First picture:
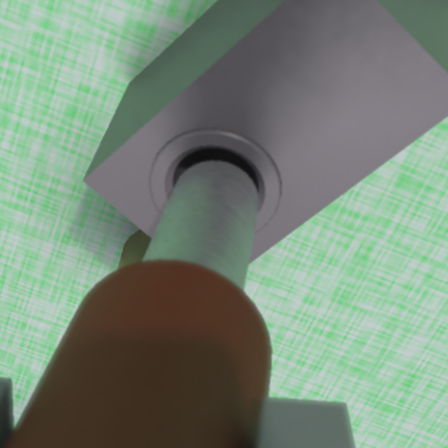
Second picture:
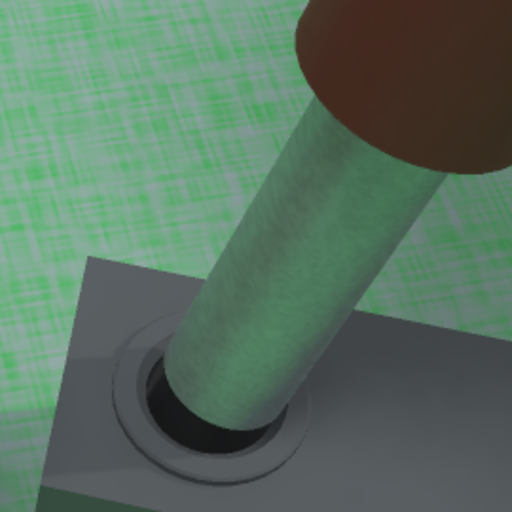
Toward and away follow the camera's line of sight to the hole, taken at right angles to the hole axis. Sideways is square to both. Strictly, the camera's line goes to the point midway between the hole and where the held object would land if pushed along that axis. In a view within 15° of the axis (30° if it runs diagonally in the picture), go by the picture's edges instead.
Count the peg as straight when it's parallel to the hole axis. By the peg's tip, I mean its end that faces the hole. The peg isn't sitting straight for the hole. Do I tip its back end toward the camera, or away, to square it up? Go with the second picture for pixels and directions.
Toward

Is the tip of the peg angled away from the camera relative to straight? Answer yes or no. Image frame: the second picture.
no

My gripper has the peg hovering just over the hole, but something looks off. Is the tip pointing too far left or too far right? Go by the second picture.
Too far left.

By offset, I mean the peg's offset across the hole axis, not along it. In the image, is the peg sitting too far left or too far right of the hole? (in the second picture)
Right

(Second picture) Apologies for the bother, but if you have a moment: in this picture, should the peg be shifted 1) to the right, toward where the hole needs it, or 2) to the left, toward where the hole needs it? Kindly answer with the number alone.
2

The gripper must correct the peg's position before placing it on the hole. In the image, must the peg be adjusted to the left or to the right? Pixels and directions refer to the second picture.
To the left
